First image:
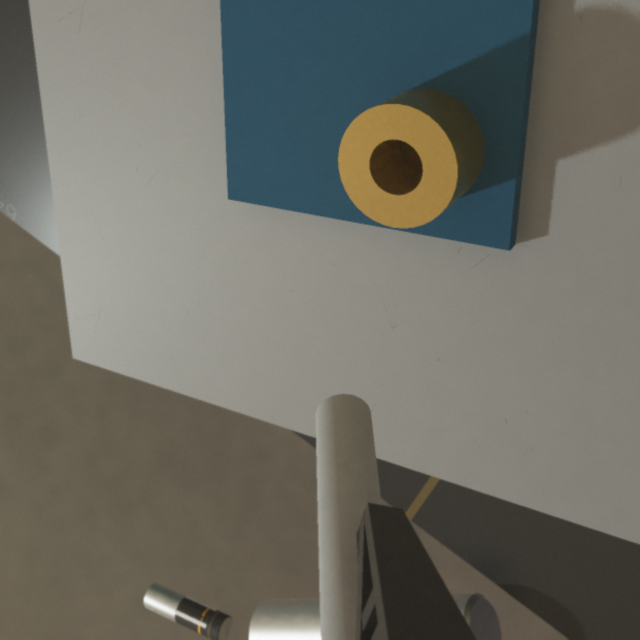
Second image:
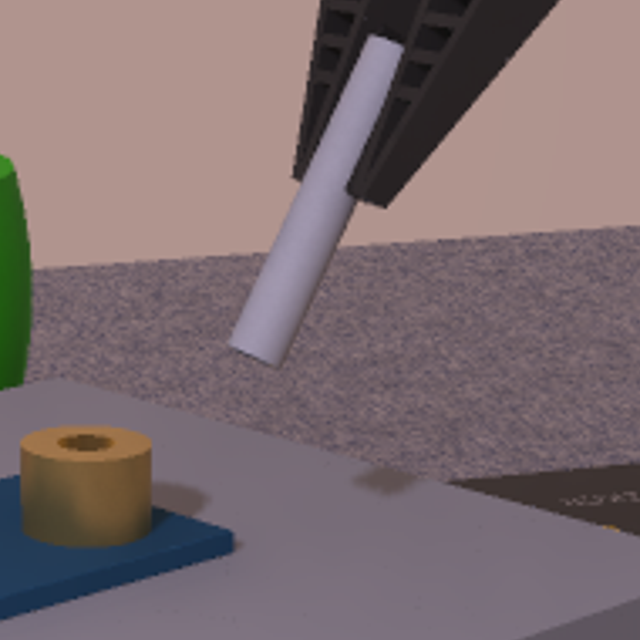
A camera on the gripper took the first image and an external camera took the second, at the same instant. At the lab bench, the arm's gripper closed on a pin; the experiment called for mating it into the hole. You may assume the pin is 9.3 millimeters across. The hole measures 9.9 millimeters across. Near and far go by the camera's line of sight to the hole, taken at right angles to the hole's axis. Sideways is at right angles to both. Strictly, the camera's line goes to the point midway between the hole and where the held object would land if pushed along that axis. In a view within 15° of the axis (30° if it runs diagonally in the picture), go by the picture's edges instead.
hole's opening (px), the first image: [395, 167]
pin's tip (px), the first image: [343, 415]
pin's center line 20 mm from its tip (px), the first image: [349, 506]
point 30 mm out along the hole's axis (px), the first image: [313, 221]
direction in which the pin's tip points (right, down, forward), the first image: [0.03, -0.47, 0.88]
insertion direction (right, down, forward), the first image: [0.51, -0.33, 0.80]
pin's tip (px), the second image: [253, 357]
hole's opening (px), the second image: [86, 442]
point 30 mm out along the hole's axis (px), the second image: [85, 267]
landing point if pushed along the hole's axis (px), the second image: [253, 489]
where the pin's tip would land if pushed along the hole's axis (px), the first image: [393, 359]
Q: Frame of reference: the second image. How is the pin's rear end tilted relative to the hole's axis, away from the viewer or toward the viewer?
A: away
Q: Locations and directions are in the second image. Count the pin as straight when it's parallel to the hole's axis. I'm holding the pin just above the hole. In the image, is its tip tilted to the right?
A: No
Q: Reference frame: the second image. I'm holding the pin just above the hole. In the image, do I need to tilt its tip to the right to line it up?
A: Yes
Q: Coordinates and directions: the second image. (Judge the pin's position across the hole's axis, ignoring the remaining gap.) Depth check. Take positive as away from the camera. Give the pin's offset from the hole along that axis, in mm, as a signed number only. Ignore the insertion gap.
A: -25.9
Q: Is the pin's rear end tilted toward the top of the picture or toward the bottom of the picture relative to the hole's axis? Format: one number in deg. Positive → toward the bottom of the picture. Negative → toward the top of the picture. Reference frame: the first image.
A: +25.8
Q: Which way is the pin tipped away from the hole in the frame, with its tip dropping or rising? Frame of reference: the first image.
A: rising
